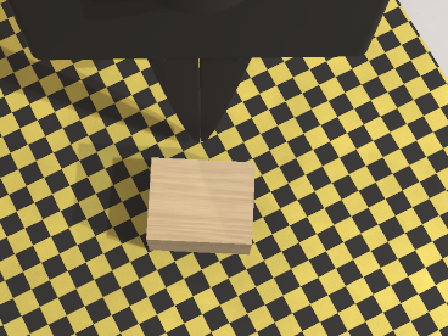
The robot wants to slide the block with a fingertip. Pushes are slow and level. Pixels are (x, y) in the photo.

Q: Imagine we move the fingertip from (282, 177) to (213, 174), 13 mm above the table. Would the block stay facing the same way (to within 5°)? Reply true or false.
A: false
